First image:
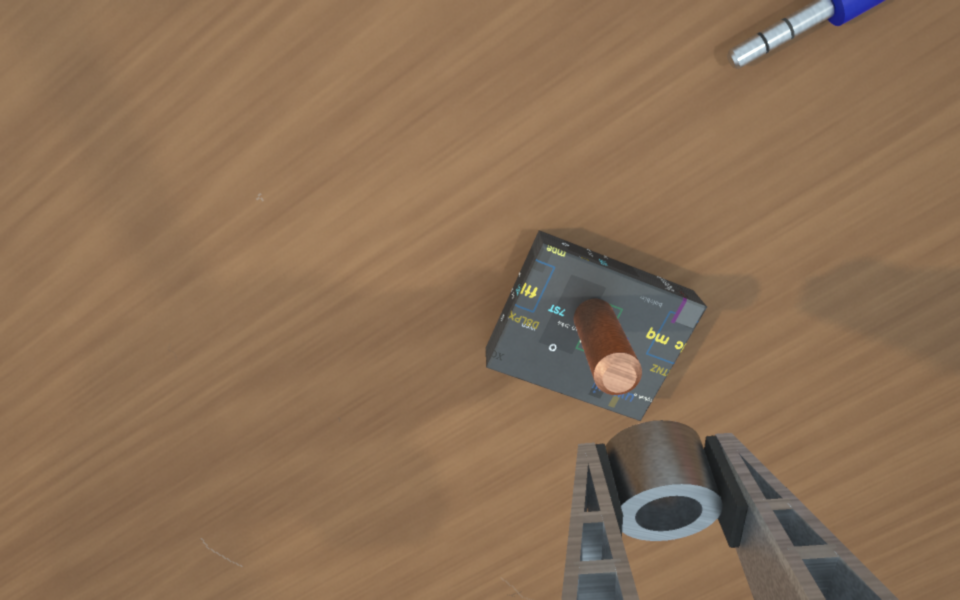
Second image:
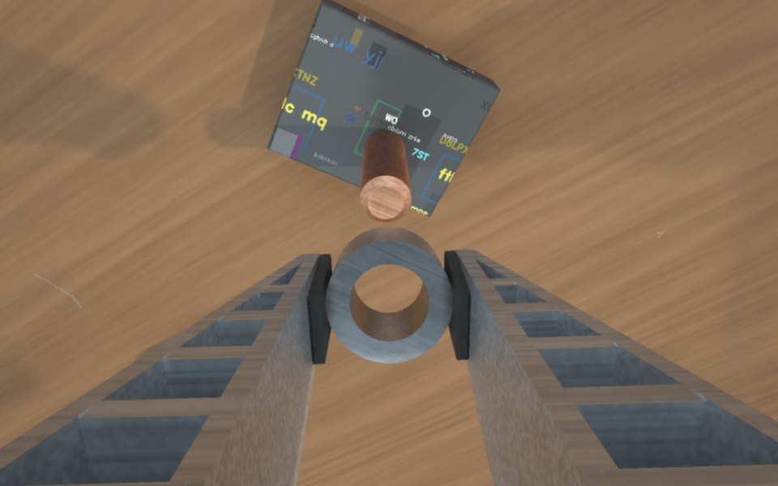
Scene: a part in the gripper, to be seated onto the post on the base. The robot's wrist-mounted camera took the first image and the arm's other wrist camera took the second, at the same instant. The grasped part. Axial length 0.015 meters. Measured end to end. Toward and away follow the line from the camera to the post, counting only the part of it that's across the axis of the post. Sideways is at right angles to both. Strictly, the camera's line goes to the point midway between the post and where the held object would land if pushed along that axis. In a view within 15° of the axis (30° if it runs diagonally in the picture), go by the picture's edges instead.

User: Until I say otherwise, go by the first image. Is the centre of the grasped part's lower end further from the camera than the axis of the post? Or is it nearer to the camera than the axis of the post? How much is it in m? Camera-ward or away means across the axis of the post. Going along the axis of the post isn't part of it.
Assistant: nearer, 0.0010 m
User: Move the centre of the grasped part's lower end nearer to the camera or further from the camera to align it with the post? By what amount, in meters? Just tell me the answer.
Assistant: further, 0.0010 m
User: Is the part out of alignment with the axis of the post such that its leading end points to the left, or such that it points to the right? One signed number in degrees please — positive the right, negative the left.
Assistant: 7
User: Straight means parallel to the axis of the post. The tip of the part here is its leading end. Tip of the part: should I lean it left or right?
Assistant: Left.
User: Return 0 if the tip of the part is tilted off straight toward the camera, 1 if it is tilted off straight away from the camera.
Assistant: 0
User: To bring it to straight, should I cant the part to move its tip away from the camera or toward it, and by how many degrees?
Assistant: Tip away from the camera, 17°
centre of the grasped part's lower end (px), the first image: (651, 449)
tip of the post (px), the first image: (619, 378)
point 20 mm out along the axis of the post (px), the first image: (637, 419)
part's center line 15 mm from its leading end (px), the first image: (668, 512)
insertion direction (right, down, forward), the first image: [-0.01, -0.39, 0.92]
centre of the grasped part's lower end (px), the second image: (388, 280)
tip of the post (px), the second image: (385, 203)
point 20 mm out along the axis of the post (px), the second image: (386, 242)
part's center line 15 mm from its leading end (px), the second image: (389, 302)
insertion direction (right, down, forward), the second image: [-0.01, -0.49, 0.87]
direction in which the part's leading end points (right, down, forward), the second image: [-0.01, -0.19, 0.98]
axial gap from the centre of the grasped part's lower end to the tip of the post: 0.0334 m
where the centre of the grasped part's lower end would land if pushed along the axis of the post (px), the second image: (386, 206)
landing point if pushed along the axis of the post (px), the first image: (619, 374)
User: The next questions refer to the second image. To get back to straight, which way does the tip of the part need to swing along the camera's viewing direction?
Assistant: Toward the camera
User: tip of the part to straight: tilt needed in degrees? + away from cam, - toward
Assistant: -19°
